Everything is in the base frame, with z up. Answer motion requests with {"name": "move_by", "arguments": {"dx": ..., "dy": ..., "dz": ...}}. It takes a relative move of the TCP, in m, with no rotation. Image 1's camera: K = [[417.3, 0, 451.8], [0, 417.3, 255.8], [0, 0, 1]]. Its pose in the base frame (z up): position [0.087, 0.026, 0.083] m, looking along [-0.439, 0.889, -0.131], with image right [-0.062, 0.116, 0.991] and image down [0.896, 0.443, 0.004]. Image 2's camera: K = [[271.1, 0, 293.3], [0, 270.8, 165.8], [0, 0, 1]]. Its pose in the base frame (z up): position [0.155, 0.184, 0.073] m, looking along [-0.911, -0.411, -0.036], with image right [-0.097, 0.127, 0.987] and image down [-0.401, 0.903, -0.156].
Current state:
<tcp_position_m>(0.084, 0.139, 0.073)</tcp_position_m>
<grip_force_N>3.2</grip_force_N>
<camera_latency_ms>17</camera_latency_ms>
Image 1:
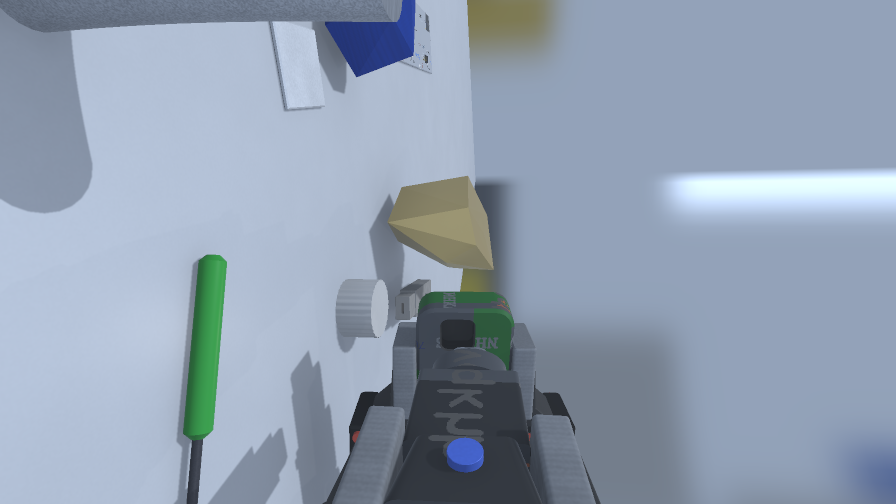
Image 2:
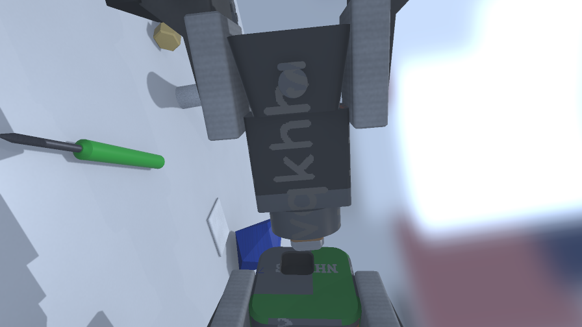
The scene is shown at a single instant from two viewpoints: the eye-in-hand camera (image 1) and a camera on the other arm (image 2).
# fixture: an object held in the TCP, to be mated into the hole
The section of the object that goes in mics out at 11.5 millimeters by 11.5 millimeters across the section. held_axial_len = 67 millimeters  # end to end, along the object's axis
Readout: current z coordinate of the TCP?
0.073 m
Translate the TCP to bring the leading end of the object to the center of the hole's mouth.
{"name": "move_by", "arguments": {"dx": -0.010, "dy": 0.005, "dz": -0.005}}
